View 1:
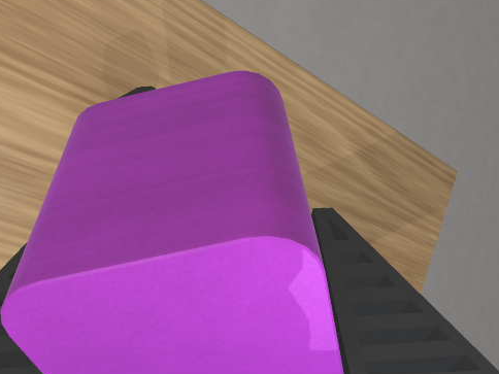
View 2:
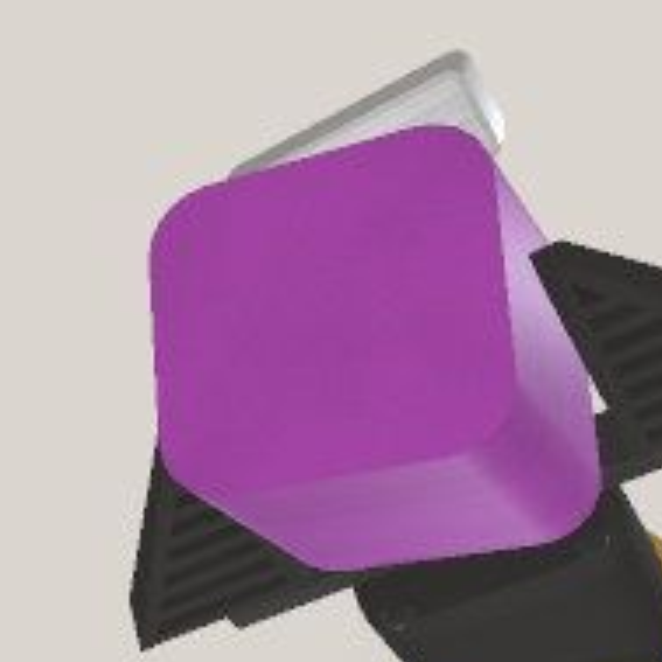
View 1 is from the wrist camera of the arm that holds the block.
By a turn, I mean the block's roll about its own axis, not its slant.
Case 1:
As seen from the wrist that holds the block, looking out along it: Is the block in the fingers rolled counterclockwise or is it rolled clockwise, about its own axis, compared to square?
counterclockwise
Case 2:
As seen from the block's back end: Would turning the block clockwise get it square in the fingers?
yes
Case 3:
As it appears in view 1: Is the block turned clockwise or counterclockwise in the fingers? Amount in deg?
counterclockwise, 15°
